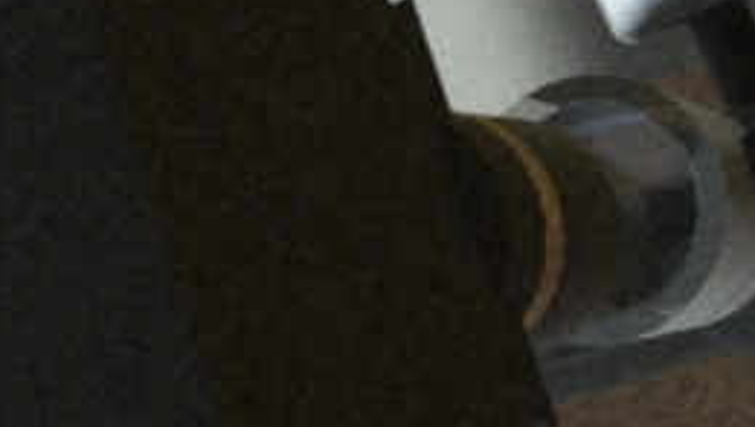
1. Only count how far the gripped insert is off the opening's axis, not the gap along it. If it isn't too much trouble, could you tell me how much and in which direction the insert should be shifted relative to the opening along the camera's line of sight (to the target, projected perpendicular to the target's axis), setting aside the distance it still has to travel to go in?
2.1 mm toward the camera
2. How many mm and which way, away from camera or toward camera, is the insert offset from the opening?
2.1 mm away from the camera.
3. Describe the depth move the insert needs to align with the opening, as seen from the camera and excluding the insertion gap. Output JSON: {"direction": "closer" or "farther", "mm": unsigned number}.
{"direction": "closer", "mm": 2.1}
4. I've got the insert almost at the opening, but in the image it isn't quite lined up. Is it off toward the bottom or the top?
bottom
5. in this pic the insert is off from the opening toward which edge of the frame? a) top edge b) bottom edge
b
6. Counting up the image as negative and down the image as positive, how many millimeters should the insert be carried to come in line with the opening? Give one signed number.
-3.8 mm
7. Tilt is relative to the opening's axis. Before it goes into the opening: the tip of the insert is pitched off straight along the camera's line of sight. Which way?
Toward the lens
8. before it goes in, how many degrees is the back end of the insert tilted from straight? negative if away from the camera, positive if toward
-6°
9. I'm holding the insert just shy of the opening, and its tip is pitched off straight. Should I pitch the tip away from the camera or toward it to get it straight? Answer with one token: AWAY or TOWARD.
AWAY
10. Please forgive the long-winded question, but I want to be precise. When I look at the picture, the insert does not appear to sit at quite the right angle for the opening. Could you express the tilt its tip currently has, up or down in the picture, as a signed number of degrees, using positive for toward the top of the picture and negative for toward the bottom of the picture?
+2°
